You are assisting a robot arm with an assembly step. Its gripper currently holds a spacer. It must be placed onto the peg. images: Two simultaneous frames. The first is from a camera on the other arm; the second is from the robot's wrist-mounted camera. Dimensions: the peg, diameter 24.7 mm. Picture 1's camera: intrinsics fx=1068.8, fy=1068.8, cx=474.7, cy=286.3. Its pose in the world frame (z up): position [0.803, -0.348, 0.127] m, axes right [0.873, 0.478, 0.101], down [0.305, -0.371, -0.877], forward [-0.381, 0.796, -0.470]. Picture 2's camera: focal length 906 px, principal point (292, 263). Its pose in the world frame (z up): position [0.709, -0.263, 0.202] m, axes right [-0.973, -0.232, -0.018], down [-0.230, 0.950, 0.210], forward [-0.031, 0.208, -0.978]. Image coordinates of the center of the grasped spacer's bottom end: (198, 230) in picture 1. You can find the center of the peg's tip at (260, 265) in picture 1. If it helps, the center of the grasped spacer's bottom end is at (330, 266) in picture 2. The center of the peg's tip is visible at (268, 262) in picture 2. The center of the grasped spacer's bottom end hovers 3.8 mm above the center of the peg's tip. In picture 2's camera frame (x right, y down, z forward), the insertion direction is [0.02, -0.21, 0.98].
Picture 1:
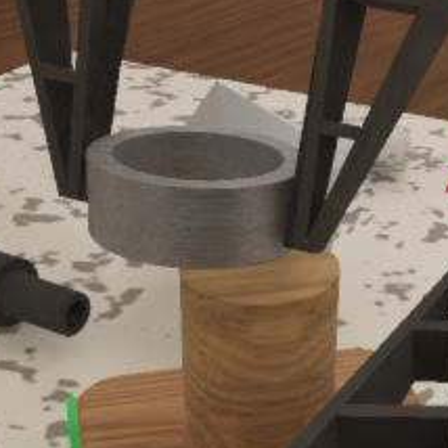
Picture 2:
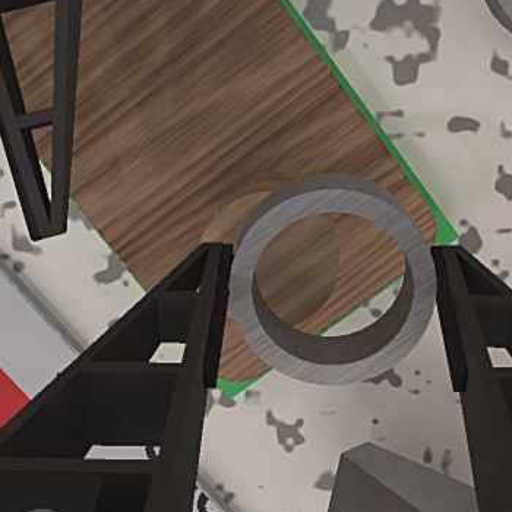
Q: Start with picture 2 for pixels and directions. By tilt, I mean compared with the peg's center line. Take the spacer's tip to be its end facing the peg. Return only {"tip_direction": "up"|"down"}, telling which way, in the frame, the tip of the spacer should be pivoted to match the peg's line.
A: {"tip_direction": "down"}

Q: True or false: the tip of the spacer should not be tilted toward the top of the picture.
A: True
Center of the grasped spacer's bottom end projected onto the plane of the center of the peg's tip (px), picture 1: (199, 251)
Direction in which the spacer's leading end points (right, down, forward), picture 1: [-0.11, 0.92, 0.38]

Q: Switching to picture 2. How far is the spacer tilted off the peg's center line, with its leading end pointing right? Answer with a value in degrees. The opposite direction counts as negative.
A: -0.8
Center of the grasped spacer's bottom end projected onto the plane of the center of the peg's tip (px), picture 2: (329, 262)
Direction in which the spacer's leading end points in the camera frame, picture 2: [0.00, -0.30, 0.95]

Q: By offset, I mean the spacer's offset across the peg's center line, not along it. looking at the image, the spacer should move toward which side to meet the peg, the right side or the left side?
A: the left side
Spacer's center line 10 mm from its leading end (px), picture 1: (199, 169)
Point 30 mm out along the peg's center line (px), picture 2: (259, 306)
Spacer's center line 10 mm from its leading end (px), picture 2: (332, 285)
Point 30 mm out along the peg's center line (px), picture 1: (262, 80)

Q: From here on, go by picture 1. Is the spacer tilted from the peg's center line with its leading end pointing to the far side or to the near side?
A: Near side
